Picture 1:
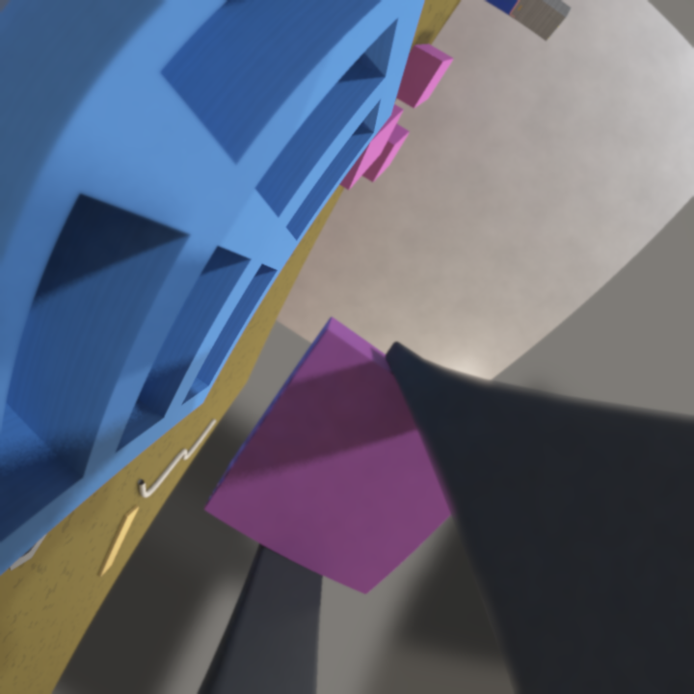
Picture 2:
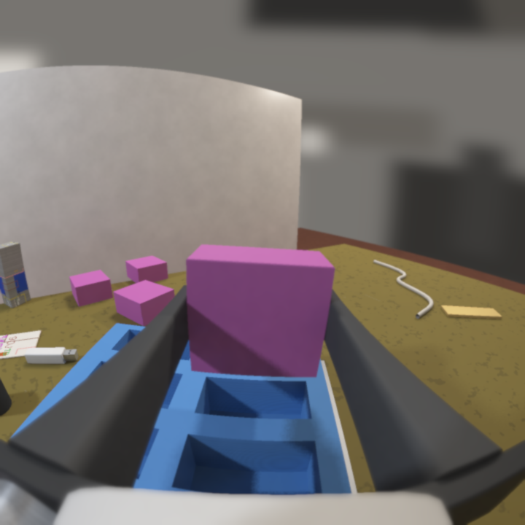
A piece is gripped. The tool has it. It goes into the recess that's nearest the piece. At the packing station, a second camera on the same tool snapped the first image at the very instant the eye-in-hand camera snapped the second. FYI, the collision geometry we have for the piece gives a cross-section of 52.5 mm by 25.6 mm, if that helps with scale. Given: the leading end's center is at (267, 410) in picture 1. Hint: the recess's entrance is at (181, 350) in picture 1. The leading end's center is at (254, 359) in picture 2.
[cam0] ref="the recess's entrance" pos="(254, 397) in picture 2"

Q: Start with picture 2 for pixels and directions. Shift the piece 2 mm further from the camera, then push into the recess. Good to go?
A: Not yet. Tilt the piece's rear end 2.2° to the left, pivoting on its leading end. Twist it 2.3° clockwise, as seen from its rear end. Then make that move, and slide it straight in.

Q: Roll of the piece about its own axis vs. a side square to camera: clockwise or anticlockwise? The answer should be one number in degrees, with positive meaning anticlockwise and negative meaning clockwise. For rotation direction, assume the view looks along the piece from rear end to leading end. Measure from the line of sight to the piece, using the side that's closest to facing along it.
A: 1.0
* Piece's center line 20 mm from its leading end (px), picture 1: (335, 454)
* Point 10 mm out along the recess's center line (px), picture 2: (254, 383)
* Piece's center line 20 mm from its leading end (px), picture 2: (256, 320)
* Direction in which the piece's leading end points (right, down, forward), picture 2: [-0.06, 0.96, 0.26]
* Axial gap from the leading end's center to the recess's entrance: 26 mm
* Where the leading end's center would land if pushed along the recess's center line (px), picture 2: (253, 399)
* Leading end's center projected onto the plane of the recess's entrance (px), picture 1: (179, 351)
